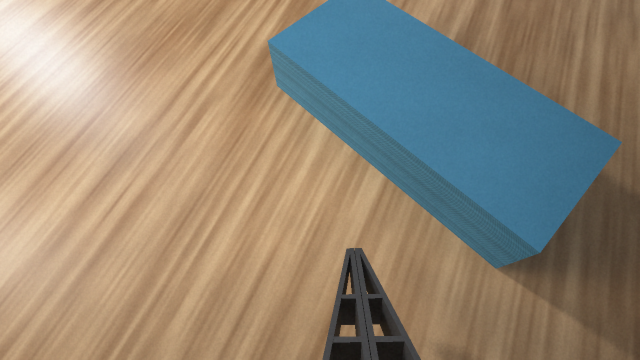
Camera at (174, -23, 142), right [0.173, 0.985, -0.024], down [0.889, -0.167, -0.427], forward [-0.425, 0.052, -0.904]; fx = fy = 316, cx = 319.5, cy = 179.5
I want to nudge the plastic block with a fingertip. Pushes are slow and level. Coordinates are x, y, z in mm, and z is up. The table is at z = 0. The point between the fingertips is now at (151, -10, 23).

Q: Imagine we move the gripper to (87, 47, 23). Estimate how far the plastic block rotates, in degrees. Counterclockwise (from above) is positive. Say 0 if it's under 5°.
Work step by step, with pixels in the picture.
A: The push goes from (353, 256) to (442, 98).
In the picture, it goes mostly up.
The center of mass is at (417, 108). Projected to the push's height, it's at (421, 98).
The push's line passes right of the center of mass.
Pushing up, right of the center of mass, turns it counterclockwise.
Answer: 17

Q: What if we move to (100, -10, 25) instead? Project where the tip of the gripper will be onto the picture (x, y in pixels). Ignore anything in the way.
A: (328, 140)

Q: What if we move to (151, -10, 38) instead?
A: (357, 247)
